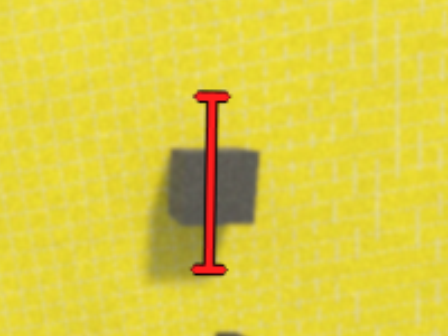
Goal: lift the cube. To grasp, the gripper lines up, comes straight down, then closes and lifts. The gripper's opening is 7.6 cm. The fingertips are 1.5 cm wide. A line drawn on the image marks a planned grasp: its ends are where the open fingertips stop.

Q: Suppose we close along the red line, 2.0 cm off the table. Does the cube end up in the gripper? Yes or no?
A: Yes
